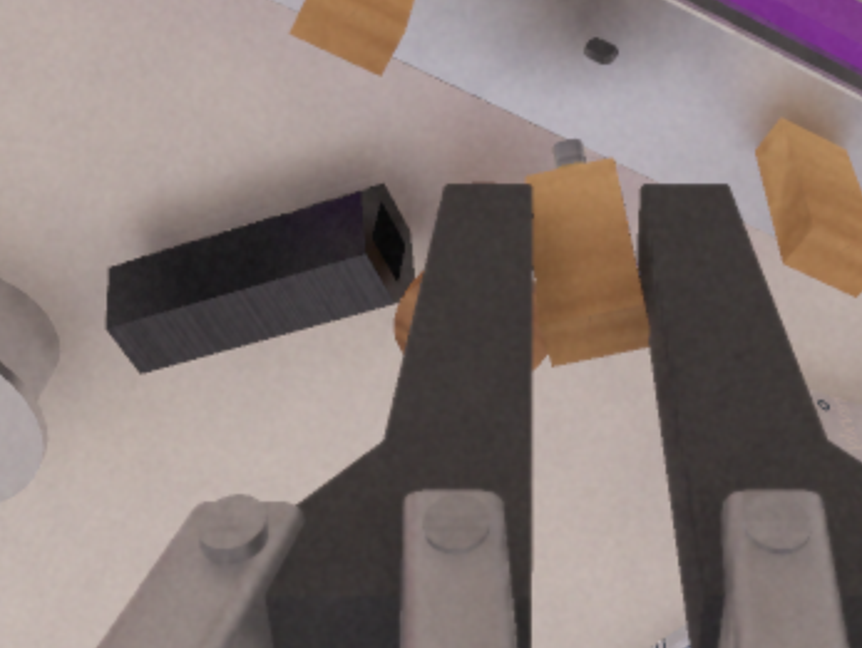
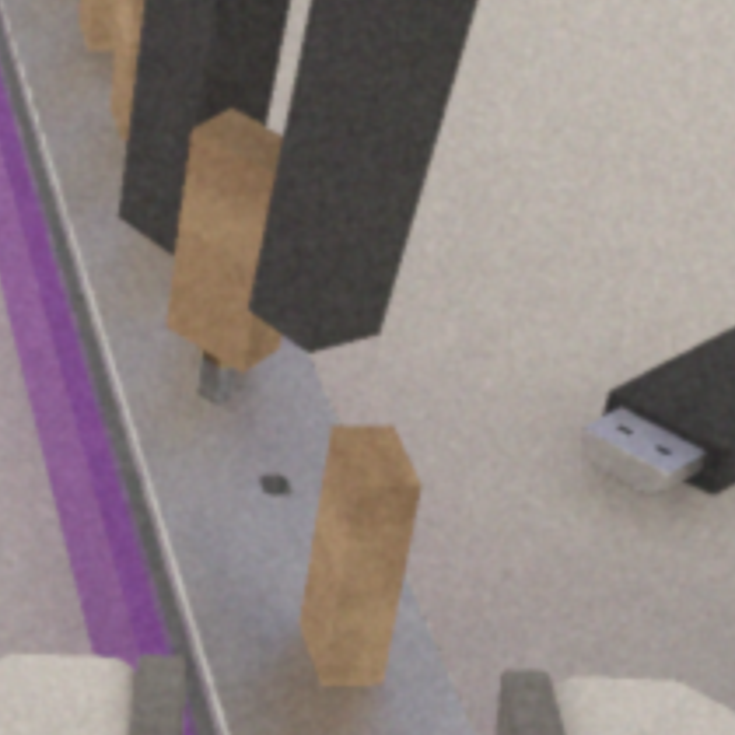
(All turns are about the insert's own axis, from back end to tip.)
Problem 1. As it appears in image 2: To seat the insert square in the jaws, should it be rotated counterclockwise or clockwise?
Clockwise
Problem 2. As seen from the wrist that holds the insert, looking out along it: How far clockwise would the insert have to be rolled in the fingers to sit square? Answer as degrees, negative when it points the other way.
12
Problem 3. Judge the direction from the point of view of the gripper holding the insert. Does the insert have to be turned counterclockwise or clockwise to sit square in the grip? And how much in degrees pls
Clockwise, 12°
